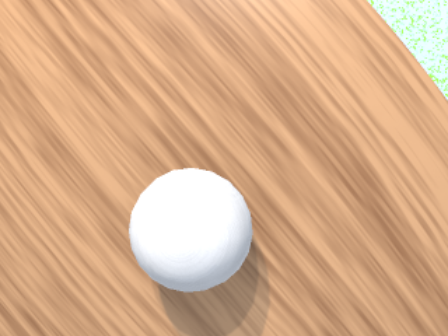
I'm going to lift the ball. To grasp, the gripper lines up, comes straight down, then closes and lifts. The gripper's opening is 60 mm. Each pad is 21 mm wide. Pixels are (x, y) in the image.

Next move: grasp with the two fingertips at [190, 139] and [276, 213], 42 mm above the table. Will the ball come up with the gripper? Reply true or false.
false
